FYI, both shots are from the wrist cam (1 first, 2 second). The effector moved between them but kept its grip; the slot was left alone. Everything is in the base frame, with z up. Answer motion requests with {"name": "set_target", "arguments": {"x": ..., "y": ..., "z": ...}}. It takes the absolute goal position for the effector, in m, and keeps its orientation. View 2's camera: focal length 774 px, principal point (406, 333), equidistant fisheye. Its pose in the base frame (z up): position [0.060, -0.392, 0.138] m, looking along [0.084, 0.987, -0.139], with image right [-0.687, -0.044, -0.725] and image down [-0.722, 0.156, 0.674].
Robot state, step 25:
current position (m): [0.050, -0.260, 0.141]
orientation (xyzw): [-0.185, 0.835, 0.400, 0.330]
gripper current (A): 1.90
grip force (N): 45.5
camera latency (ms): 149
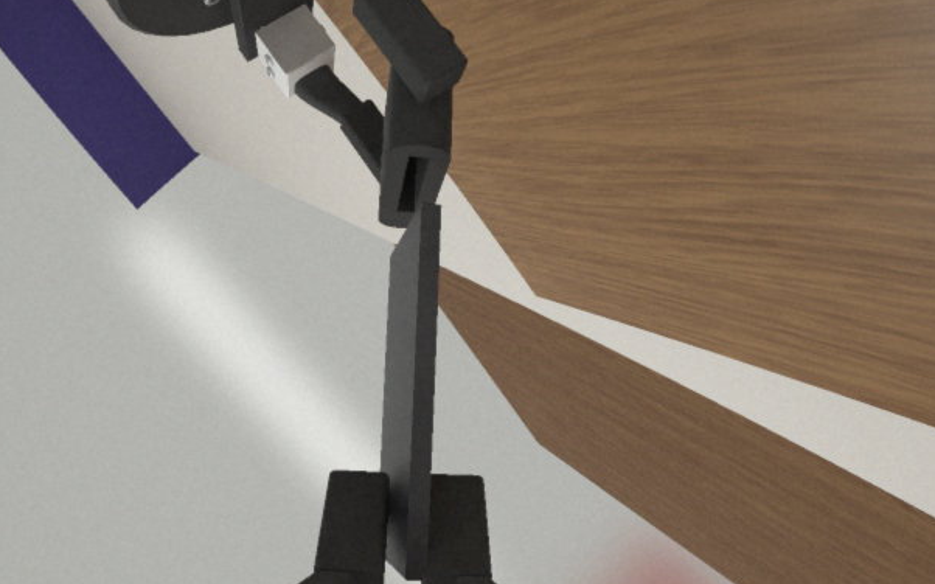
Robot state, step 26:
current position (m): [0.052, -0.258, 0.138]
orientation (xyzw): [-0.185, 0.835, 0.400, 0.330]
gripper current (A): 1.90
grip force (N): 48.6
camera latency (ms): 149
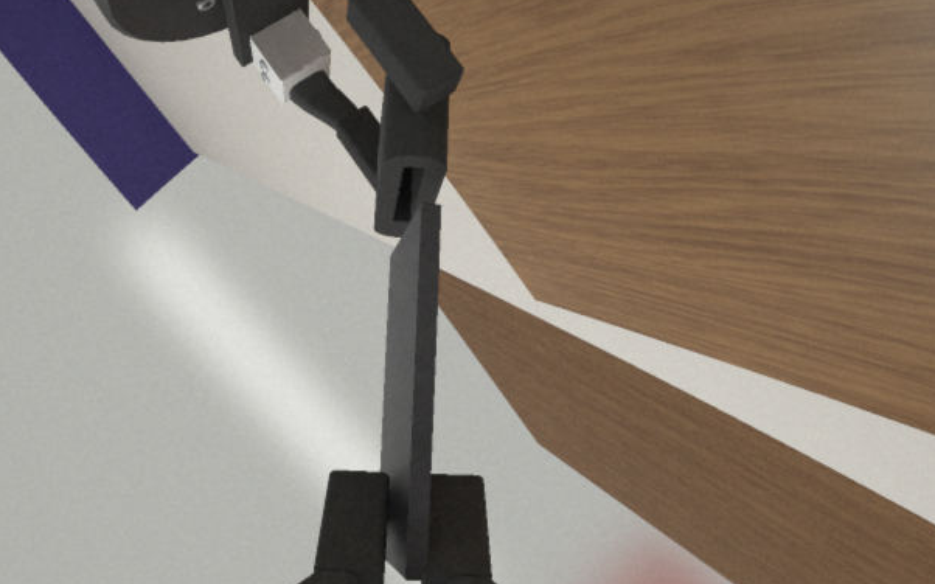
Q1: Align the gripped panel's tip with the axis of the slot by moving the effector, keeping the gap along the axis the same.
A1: {"name": "set_target", "arguments": {"x": 0.052, "y": -0.237, "z": 0.138}}

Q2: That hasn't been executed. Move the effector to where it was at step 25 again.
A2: {"name": "set_target", "arguments": {"x": 0.050, "y": -0.260, "z": 0.141}}
